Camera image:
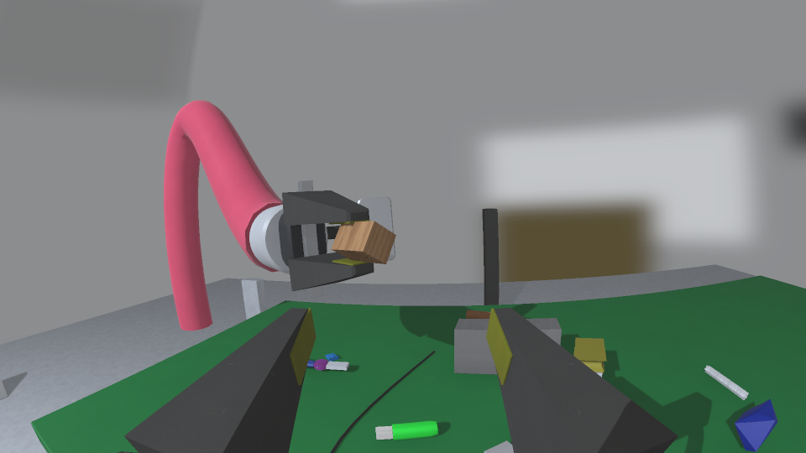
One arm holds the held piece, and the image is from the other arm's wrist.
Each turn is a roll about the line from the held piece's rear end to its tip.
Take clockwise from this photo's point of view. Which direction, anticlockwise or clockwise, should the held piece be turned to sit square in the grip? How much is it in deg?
31.7 deg anticlockwise
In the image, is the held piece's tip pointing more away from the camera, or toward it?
toward
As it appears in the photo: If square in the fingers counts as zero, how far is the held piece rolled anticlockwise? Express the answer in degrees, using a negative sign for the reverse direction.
-31.7
